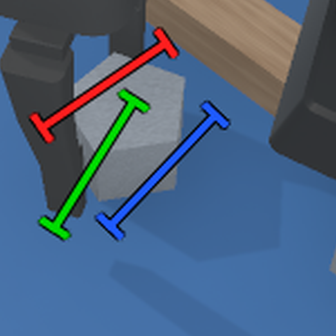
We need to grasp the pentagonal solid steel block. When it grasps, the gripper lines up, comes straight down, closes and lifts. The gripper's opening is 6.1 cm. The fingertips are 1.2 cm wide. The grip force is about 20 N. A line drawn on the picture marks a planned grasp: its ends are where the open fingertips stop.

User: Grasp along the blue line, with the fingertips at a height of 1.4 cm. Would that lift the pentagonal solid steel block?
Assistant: No
